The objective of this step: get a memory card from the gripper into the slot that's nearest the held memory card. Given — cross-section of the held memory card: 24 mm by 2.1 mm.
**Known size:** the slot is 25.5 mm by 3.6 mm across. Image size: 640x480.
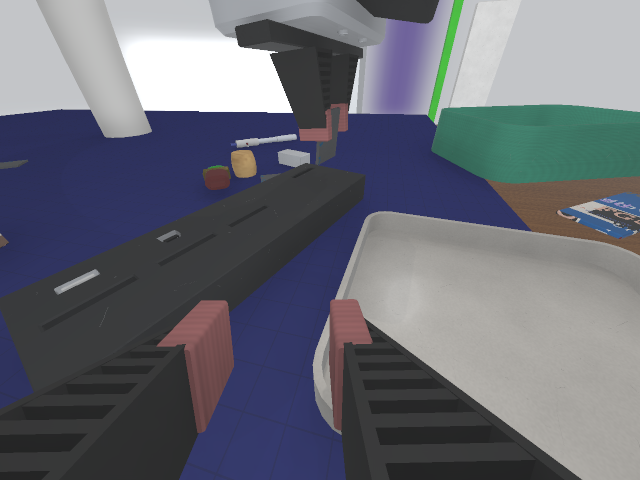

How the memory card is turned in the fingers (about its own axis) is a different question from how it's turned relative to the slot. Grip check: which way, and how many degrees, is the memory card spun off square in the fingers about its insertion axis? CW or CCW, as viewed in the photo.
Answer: CW 8°
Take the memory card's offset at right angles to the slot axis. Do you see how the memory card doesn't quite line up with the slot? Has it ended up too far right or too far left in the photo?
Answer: It's ended up too far right.
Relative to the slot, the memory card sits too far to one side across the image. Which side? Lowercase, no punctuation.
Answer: right
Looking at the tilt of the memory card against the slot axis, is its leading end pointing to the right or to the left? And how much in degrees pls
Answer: left, 5°
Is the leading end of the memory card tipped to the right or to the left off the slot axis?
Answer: left
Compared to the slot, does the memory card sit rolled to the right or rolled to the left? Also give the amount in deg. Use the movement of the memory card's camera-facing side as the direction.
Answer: right, 2°
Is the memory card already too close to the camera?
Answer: Yes
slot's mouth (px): x=303, y=172
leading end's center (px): x=325, y=160
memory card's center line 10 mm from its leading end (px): x=327, y=145
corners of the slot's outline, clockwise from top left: x=291, y=176, x=311, y=167, x=315, y=167, x=294, y=177
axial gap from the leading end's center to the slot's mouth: 11 mm
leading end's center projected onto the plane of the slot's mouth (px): x=325, y=175
